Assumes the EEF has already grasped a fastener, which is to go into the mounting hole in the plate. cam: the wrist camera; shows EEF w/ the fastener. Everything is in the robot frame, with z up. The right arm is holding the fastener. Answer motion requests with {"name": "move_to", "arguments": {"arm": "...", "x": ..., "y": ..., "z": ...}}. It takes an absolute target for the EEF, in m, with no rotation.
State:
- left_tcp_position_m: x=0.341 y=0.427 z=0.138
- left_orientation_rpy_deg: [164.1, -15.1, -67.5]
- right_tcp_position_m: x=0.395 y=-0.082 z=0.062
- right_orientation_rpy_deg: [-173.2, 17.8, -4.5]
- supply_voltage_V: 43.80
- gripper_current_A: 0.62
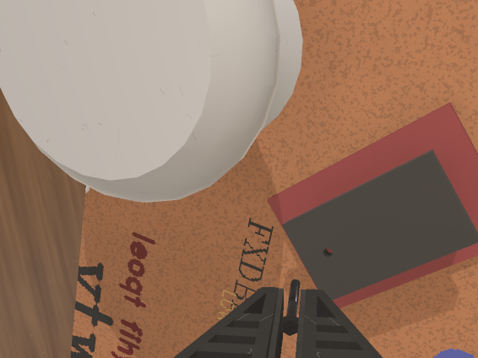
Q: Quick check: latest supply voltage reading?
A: 43.80 V

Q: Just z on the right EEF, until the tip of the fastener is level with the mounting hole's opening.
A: {"name": "move_to", "arguments": {"arm": "right", "x": 0.395, "y": -0.082, "z": 0.038}}
